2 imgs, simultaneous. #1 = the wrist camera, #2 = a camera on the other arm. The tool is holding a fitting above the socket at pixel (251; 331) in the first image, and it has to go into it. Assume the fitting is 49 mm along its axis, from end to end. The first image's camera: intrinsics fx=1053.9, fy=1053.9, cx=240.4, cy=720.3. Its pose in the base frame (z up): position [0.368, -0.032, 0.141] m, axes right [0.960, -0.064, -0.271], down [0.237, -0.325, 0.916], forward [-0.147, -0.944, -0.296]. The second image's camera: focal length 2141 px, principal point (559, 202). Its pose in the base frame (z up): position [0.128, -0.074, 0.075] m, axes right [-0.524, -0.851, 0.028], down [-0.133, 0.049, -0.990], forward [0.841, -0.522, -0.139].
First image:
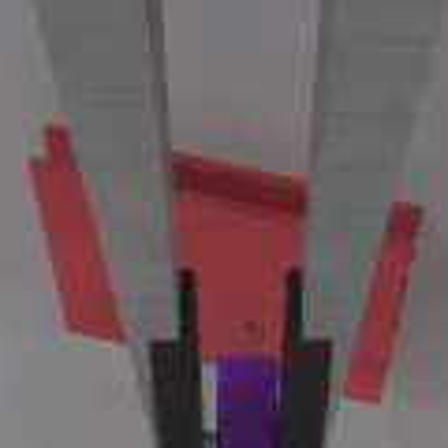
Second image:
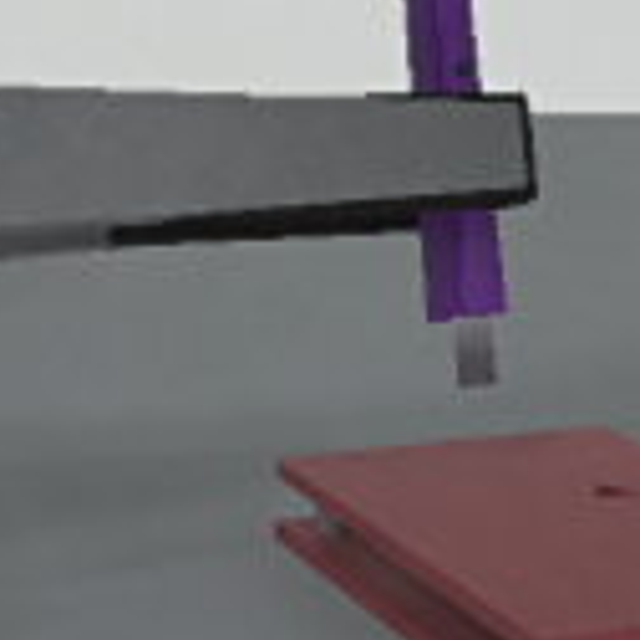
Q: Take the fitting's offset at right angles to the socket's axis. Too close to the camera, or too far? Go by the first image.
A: Too close.
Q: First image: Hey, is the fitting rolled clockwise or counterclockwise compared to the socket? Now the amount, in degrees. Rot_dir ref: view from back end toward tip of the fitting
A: Can't tell exactly from this view: probably between 32° clockwise and 5° counterclockwise. I'd look again from closer, or from another side.
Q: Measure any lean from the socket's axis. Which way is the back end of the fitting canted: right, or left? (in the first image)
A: It's canted right.
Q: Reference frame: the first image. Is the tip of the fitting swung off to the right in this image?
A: No.
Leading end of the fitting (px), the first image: (247, 331)
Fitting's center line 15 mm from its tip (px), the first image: (247, 404)
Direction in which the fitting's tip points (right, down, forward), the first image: [0.00, -0.95, 0.31]
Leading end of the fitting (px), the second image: (472, 387)
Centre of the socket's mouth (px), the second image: (611, 491)
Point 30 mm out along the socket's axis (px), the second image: (620, 224)
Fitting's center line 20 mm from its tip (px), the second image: (455, 203)
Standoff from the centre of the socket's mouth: 12.7 mm
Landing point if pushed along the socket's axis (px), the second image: (470, 501)
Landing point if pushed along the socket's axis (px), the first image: (265, 275)
